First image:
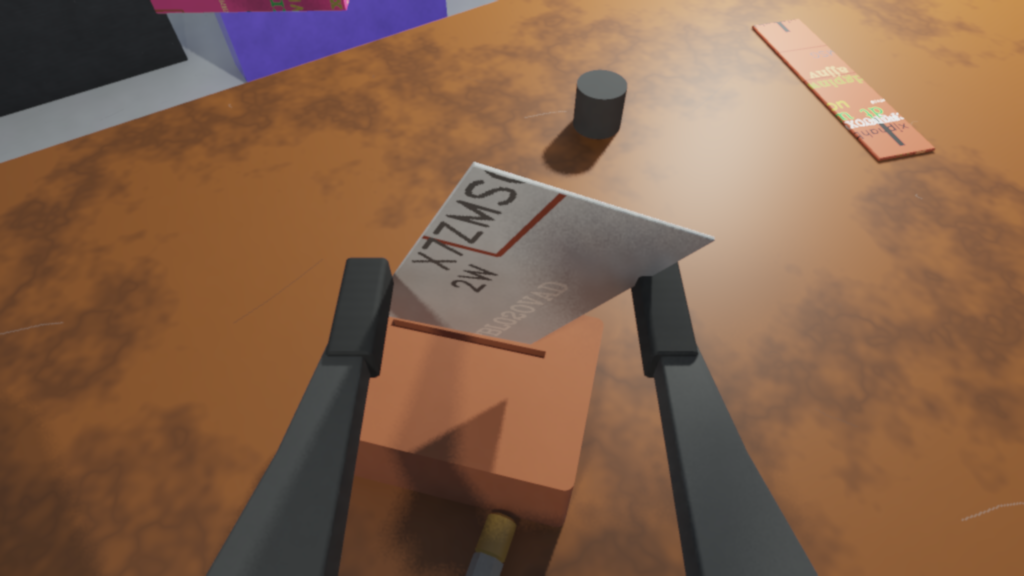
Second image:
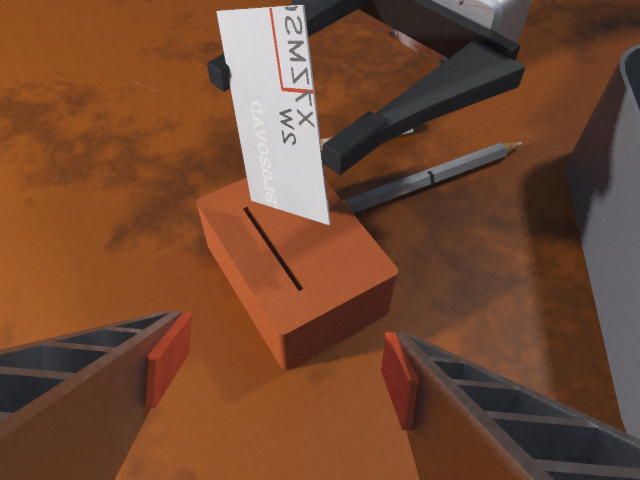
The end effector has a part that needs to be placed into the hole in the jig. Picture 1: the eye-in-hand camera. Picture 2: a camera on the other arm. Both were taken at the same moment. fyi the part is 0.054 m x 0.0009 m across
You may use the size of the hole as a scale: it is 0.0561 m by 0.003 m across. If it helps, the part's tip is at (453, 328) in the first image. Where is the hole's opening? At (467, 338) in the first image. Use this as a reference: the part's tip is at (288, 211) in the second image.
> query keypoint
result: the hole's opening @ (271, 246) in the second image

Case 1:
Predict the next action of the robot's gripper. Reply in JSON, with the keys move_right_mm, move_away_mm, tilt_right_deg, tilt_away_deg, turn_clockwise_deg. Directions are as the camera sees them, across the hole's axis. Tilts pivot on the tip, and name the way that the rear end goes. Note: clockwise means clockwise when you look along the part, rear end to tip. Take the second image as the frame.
{"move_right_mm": -8.8, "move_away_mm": -3.9, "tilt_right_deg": 4, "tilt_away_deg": -29, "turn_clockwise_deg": 14}
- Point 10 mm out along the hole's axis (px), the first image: (465, 322)
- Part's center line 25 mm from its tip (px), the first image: (483, 303)
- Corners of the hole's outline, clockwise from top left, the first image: (393, 319), (546, 351), (544, 358), (390, 325)
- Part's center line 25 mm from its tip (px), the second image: (280, 159)
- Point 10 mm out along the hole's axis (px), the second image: (270, 234)
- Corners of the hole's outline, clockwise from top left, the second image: (242, 208), (247, 206), (304, 288), (298, 291)
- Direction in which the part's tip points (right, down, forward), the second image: [0.12, 0.90, 0.43]
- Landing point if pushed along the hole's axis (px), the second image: (289, 238)
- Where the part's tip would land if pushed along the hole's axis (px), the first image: (458, 361)
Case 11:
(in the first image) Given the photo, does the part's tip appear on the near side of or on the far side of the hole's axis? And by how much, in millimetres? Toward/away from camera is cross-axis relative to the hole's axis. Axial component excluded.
8.7 mm to the near side
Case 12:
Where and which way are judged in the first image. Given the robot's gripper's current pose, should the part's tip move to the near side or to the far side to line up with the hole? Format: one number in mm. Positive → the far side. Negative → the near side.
8.7
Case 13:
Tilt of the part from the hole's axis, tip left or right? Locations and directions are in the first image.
Left
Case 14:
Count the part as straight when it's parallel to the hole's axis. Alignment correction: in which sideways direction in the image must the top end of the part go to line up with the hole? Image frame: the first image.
Left
